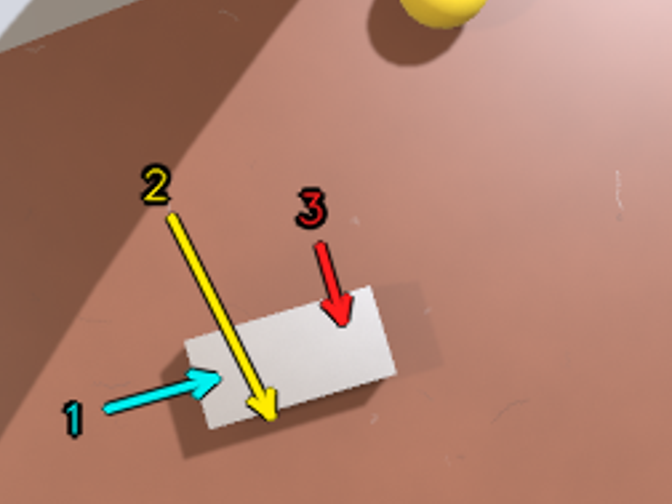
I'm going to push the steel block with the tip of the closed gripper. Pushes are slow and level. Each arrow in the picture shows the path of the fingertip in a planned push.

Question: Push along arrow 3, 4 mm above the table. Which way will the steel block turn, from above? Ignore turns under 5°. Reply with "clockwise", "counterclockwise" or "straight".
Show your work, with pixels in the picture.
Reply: The push goes from (320, 246) to (342, 320).
In the picture, it goes mostly down.
The center of mass is at (290, 356).
The push's line passes right of the center of mass.
Pushing down, right of the center of mass, turns it clockwise.
Answer: clockwise
